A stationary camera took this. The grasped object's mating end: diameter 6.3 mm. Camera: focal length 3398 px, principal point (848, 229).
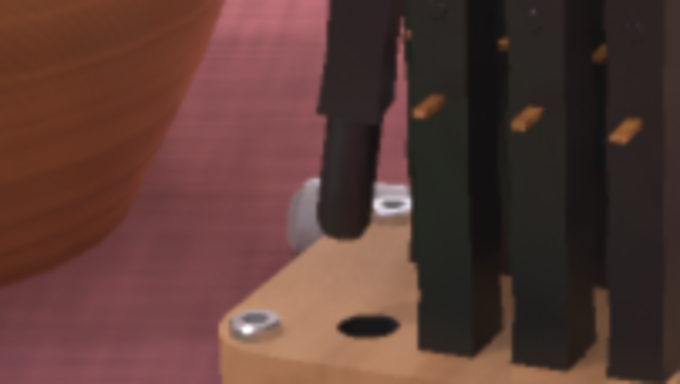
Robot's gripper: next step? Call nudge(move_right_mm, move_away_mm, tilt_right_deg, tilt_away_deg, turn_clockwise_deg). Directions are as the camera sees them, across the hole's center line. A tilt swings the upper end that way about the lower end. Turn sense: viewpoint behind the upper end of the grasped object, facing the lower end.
nudge(2.6, 0.2, -8, 0, 0)
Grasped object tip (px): (342, 233)
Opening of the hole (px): (368, 326)
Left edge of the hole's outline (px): (337, 327)
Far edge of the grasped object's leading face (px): (342, 225)
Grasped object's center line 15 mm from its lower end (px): (355, 109)
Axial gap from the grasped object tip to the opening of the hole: 12 mm
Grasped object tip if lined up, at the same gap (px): (365, 231)
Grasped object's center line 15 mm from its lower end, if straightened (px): (337, 108)
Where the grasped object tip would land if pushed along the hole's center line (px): (345, 328)
